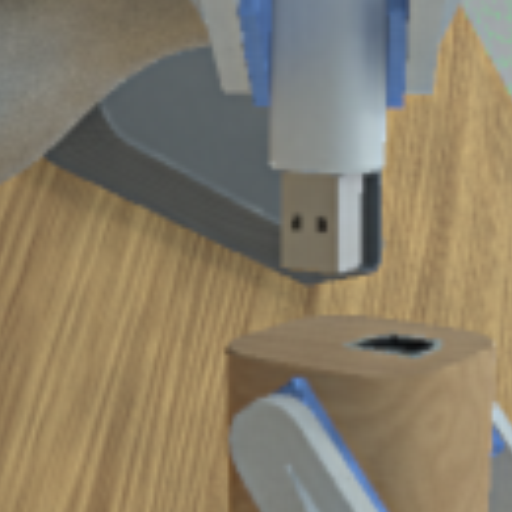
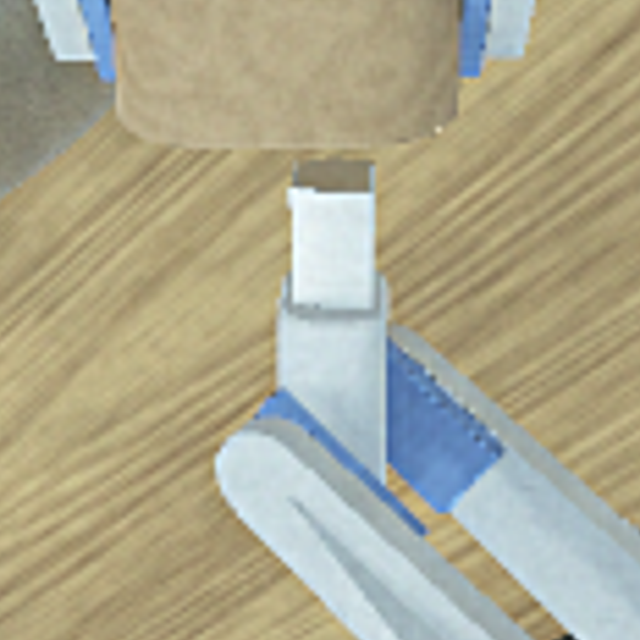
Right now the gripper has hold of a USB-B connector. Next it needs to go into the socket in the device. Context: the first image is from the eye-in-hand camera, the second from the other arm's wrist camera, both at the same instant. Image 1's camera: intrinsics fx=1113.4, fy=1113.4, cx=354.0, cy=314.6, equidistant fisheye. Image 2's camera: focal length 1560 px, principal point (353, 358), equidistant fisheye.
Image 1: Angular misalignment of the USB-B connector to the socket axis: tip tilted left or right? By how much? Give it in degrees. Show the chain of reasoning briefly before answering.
Tip at (324, 267)
30 mm back along its center line: (329, 18)
If it were straight, that would be at (327, 18)
The difference has a component of 2.1 px right
At about 8.44 px/mm, that's 2.1 / 8.44 = 0.2 mm
Its back end leans asin(0.2 / 30) = 0° that way
Final answer: 0°

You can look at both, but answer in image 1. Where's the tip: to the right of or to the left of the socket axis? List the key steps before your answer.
Tip at (324, 267), socket at (398, 344)
Gap along the axis ≈ 9.6 mm
Pushed straight in, it lands at (324, 344)
Its miss has a component of 74.2 px left
Scale that way ≈ 8.11 px/mm
Offset = 74.2 / 8.11 = 9.1 mm
Final answer: left
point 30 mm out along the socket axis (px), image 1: (403, 99)
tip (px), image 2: (332, 173)
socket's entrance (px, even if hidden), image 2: (271, 104)
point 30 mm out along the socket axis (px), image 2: (278, 408)
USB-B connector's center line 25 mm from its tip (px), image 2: (334, 409)
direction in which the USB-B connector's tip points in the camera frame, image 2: [0.00, -0.87, -0.49]
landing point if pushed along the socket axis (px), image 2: (332, 74)
